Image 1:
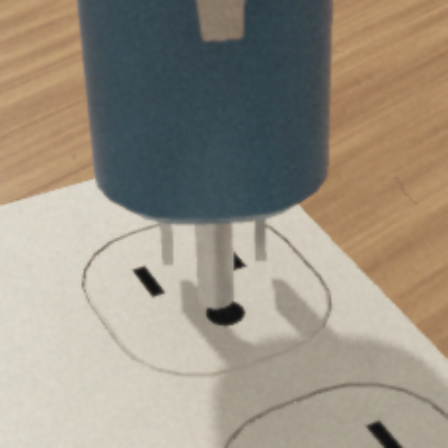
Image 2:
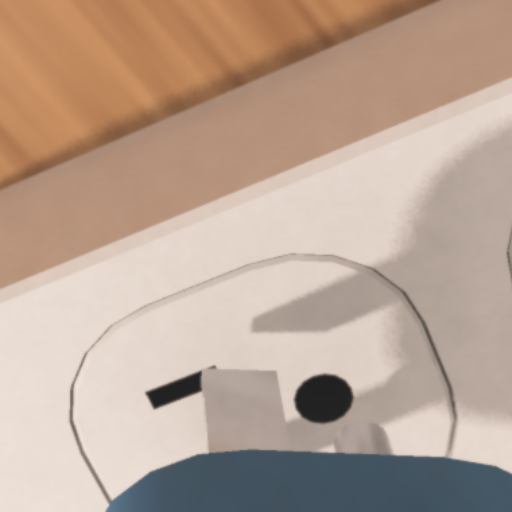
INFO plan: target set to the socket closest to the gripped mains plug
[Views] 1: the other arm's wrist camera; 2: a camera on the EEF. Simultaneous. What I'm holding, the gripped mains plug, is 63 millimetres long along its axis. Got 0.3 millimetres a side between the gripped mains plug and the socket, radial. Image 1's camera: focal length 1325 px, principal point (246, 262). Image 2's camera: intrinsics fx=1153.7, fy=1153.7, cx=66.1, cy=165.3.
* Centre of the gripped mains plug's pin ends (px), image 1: (215, 273)
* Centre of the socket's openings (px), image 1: (205, 288)
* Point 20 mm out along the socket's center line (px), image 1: (204, 169)
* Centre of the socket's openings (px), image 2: (263, 421)
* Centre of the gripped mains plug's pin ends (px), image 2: (292, 437)
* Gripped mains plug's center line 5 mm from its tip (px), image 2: (299, 474)
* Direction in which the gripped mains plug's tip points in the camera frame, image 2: [0.06, -0.40, 0.92]
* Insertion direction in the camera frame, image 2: [0.02, -0.38, 0.92]
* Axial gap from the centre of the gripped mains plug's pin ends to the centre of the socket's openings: 0.42 cm
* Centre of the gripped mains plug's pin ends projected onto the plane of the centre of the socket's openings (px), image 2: (285, 410)
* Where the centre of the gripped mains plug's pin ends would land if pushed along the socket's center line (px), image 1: (215, 297)

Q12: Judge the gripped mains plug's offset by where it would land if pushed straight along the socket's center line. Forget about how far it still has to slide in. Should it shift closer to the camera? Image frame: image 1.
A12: No

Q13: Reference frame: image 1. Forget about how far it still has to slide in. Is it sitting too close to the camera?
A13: Yes

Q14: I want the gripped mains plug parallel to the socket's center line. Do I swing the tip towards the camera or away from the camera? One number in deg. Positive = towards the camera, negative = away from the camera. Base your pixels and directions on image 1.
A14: -2

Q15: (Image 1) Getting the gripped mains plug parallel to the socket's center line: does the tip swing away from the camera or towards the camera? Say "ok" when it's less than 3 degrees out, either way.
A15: ok

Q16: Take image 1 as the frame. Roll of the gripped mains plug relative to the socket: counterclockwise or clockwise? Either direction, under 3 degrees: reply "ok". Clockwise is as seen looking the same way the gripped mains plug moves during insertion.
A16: Clockwise

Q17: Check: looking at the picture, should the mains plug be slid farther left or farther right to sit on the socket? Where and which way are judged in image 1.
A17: Farther left

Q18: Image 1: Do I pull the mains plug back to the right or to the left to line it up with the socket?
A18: left

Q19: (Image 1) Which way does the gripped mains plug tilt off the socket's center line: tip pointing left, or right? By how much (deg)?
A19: Right, 1 degree
